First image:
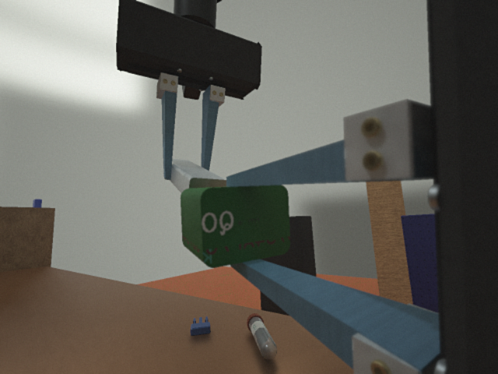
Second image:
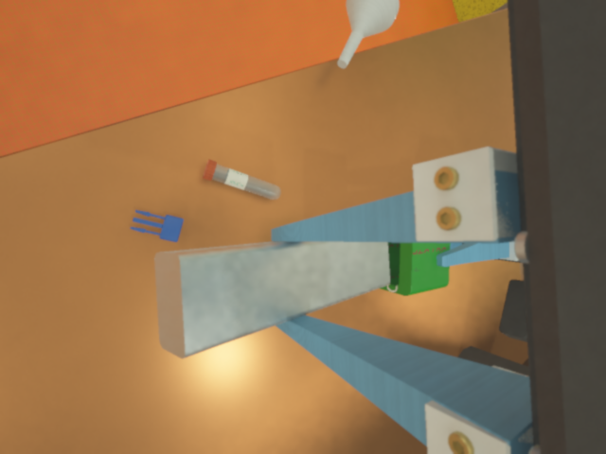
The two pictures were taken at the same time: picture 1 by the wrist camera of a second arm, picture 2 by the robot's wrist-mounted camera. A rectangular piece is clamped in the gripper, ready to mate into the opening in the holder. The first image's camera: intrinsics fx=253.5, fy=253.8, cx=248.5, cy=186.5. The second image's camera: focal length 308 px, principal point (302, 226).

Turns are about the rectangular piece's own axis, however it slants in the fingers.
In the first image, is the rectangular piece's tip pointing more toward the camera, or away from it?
toward

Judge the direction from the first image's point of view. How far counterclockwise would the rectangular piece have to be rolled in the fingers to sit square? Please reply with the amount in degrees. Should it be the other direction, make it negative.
0.1

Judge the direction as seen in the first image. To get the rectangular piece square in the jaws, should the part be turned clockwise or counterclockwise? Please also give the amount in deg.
0.1° counterclockwise
